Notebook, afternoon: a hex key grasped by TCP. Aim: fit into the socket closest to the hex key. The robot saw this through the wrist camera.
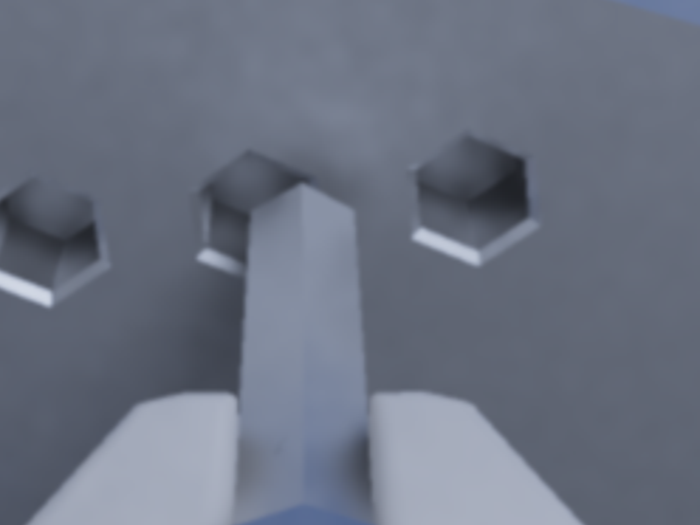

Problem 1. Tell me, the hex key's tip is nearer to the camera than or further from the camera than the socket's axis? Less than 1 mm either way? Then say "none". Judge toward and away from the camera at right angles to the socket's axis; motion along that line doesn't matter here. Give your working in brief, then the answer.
Tip at (302,235), socket at (257,218)
Gap along the axis ≈ 2.6 mm
Pushed straight in, it lands at (302,216)
Its miss has a component of 2.7 px nearer to the camera
Scale that way ≈ 15.73 px/mm
Offset = 2.7 / 15.73 = 0.2 mm
Final answer: none
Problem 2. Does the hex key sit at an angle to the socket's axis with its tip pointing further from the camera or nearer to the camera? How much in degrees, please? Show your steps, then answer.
If it were straight, the hex key would be seen about 24° from end-on
It's seen about 24° from end-on
Its tail end leans 24 - 24 = 0°
Final answer: 0 deg
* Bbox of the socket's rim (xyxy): [199, 162, 314, 273]
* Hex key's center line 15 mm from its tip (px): (303,358)
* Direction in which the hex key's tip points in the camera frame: [-0.02, -0.31, 0.95]
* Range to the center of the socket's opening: 11.4 cm
